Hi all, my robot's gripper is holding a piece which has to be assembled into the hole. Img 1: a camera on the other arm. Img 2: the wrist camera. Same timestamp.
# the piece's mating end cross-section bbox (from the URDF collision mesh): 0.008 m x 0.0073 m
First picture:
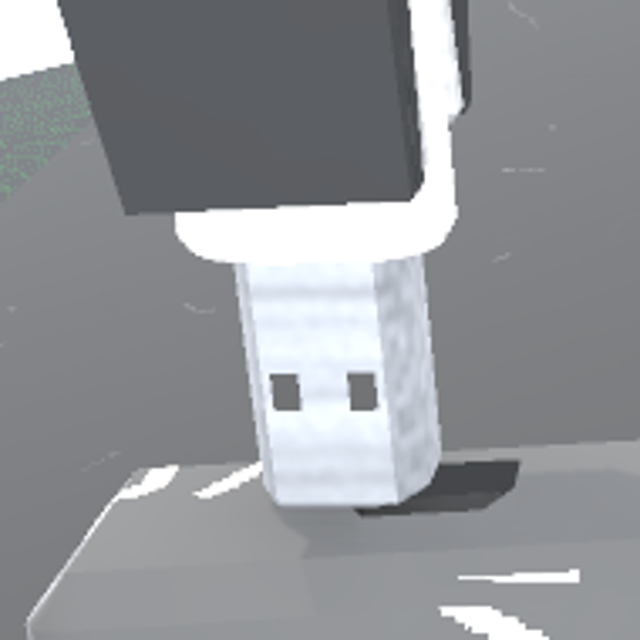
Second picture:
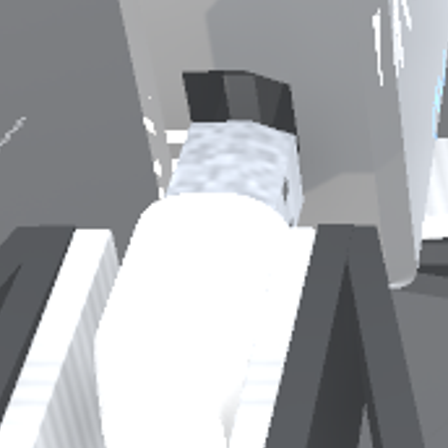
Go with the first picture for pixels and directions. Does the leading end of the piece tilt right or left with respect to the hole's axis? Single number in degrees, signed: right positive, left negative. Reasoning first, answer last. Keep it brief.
Leading end at [350, 483]
10 mm back along its center line: [326, 279]
If it were straight, that would be at [317, 280]
The difference has a component of 9.0 px right
At about 21.89 px/mm, that's 9.0 / 21.89 = 0.4 mm
Its tail end leans asin(0.4 / 10) = 2° that way, so its leading end points left
So: -2
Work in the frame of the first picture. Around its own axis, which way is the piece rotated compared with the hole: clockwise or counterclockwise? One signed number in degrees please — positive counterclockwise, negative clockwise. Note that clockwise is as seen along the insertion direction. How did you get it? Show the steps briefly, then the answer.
Across its leading end, its midline runs from [267, 484] to [433, 482]
Matched to the hole, that would run from [266, 484] to [433, 481]
So it's rolled about 1° clockwise
So: -1
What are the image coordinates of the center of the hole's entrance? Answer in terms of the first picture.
[430, 488]
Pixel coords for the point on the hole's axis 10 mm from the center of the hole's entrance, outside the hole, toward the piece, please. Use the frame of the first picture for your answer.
[401, 285]
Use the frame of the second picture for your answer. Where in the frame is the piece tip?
[249, 166]
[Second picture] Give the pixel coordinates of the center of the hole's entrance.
[242, 119]
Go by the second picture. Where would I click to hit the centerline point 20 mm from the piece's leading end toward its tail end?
[198, 337]
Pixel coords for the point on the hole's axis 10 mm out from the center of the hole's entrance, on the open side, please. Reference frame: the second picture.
[218, 202]
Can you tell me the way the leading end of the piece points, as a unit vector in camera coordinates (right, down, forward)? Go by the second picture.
[0.01, -0.59, 0.81]
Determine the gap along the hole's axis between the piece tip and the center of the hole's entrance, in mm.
0.5
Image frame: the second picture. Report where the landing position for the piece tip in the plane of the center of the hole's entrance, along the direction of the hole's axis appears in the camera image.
[251, 162]
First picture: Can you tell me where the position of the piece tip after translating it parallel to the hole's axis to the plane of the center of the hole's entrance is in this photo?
[351, 493]
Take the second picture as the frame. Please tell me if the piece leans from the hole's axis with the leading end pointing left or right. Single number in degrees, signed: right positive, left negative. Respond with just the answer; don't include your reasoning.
1
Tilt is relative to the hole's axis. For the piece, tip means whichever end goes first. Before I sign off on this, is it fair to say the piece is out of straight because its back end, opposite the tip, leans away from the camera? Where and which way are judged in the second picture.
No
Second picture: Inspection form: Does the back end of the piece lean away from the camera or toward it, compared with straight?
The back end leans 2° toward the camera.
